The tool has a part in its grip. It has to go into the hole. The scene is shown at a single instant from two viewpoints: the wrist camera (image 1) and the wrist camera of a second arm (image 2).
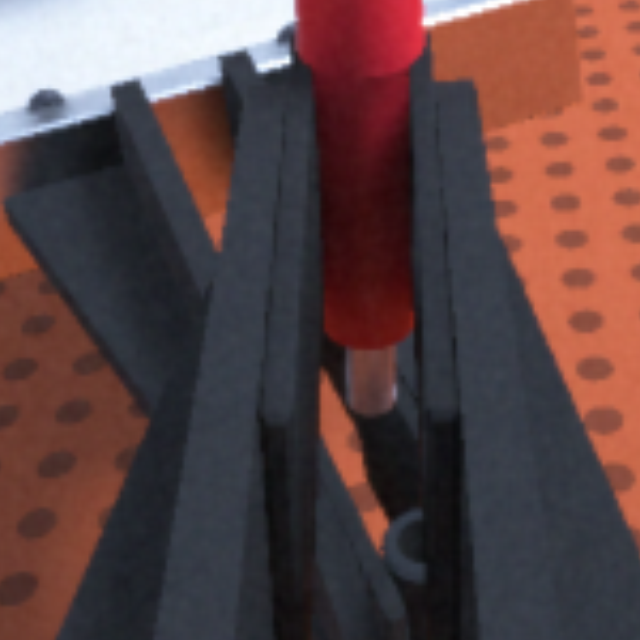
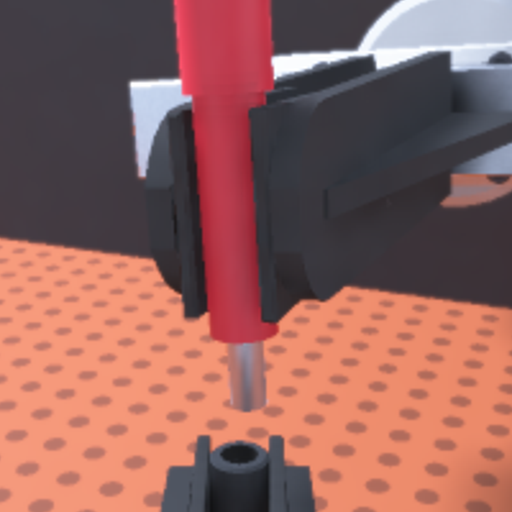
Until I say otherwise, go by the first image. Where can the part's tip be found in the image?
[371, 398]

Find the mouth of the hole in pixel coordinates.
[425, 540]

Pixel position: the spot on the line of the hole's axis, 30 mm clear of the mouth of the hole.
[384, 214]

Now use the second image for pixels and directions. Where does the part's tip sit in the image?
[249, 404]

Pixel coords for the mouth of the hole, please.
[239, 454]

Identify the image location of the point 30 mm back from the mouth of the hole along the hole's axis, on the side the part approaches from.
[237, 203]

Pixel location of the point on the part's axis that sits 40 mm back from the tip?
[222, 11]

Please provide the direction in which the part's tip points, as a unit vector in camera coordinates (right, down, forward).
[0.06, 0.96, 0.27]

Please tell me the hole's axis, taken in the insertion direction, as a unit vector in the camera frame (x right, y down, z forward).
[0.00, 0.94, 0.34]

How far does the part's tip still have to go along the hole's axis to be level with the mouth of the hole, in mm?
9.5 mm

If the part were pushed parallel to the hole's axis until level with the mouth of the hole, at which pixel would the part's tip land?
[249, 481]

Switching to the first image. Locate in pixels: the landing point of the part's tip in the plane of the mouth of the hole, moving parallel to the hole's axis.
[384, 491]

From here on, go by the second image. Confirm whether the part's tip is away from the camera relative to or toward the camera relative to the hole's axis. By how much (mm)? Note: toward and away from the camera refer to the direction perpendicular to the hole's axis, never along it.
Toward, 6.0 mm

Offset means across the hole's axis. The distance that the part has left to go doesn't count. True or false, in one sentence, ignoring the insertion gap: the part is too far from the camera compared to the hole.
False, it is not too far from the camera.

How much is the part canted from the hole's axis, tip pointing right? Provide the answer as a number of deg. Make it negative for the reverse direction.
3

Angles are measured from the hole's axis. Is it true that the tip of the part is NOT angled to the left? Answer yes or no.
yes

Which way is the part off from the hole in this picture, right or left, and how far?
Right, 1.1 mm

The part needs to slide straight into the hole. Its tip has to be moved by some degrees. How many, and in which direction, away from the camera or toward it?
5 degrees, away from the camera.

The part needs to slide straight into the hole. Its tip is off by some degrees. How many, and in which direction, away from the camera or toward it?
5 degrees, toward the camera.
